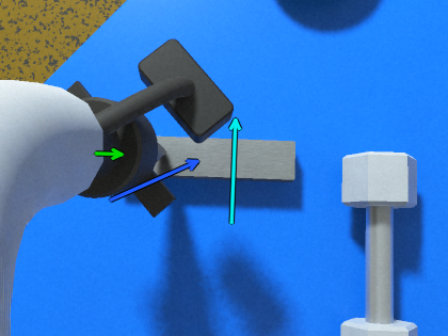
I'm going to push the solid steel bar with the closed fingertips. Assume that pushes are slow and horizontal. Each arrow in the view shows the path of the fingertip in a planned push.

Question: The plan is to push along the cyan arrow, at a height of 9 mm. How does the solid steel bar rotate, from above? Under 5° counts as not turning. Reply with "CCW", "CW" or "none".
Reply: CCW
